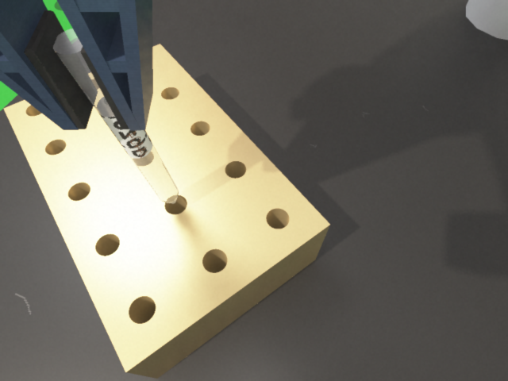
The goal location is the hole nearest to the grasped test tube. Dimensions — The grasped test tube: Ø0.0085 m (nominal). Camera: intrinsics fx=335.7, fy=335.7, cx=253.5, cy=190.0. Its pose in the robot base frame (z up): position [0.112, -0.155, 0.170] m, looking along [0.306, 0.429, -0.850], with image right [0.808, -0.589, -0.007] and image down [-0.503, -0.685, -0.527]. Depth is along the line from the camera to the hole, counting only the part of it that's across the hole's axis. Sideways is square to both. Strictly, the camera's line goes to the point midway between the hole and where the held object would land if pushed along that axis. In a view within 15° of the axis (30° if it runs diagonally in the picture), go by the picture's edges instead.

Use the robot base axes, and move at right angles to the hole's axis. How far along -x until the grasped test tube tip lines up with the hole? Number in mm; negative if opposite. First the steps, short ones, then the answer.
Move right ≈ 0.4 mm, along [0.98, -0.17, 0.00]
Move farther from the camera ≈ 0.1 mm, along [0.17, 0.98, 0.00]
x: 0.4 × 0.98 + 0.1 × 0.17 = 0.4 mm
Answer: -0.4
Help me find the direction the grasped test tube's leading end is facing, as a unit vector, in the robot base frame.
[0.09, 0.03, -1.00]
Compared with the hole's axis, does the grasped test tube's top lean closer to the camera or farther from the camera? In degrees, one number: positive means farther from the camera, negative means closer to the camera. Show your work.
Leading end at [173, 201]
50 mm back along its center line: [127, 127]
If it were straight, that would be at [138, 118]
The difference has a component of 4.8 px closer to the camera
At about 2.4 px/mm, that's 4.8 / 2.4 = 2.0 mm
Its top leans asin(2.0 / 50) = 2° that way, so its leading end points farther from the camera
Answer: -2
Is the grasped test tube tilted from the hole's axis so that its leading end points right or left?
Right
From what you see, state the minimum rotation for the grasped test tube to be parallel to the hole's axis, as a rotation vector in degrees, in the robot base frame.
[-1, 5, 0]
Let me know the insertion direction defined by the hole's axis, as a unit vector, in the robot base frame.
[0.00, 0.00, -1.00]
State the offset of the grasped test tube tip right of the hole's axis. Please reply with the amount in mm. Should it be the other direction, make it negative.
-0.4
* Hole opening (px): [175, 204]
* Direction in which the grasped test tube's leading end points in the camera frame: [0.06, 0.46, 0.88]
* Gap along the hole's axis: 3.3 mm
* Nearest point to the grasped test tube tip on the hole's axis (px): [174, 200]
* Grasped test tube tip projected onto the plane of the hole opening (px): [175, 205]
